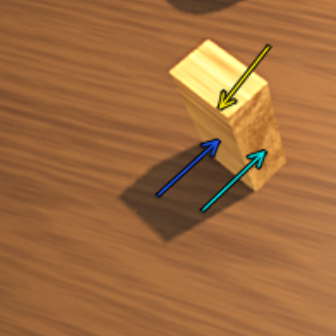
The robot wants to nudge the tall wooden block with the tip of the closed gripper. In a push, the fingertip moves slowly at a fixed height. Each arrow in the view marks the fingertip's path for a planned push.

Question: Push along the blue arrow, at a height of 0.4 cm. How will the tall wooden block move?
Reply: It slides, and turns clockwise by about 25° (seen from above).
